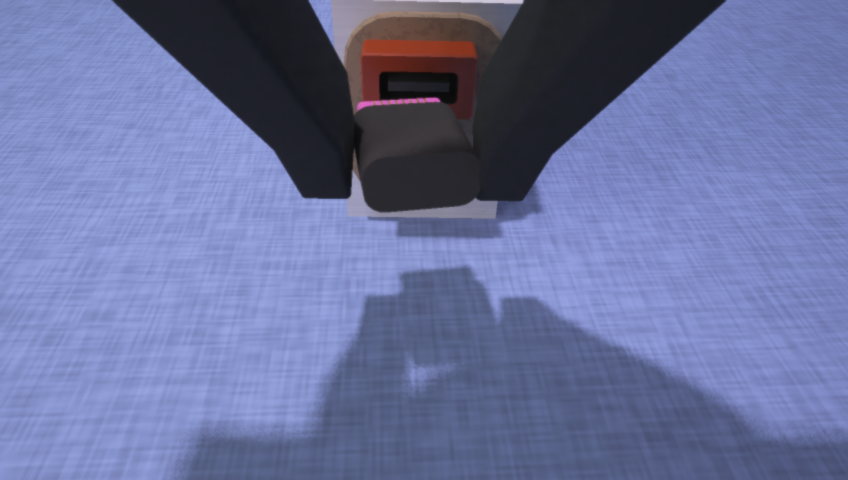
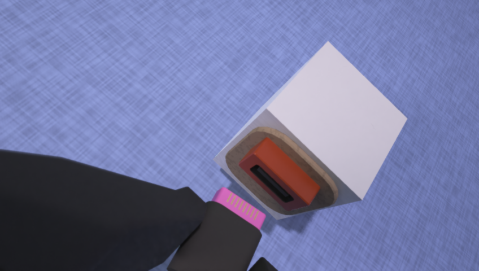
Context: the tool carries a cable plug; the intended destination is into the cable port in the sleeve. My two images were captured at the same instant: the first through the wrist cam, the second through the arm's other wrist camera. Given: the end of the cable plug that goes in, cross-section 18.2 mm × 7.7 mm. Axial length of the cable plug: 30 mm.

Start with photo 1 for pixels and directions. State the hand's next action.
Tilt the cable plug's tail end 10° left and 5° to the far side, pivoting on its leading end. Shift the cable plug 4 mm right. Then slide it straight in.
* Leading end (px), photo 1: (399, 115)
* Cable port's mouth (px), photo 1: (418, 88)
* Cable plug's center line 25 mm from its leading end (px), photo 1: (418, 170)
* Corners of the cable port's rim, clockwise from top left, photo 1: (378, 71), (459, 72), (456, 104), (379, 103)
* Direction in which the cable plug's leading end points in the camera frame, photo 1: [-0.18, -0.57, 0.80]
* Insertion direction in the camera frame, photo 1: [-0.01, -0.65, 0.76]
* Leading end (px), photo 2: (241, 203)
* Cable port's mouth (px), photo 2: (271, 184)
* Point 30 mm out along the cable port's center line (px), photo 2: (220, 251)
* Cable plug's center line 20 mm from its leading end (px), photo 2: (213, 256)
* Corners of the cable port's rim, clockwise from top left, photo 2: (248, 169), (257, 163), (295, 199), (284, 203)
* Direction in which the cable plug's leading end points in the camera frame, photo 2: [0.43, -0.72, 0.54]
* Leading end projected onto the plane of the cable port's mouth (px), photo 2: (262, 176)
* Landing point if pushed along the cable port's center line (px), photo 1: (400, 89)
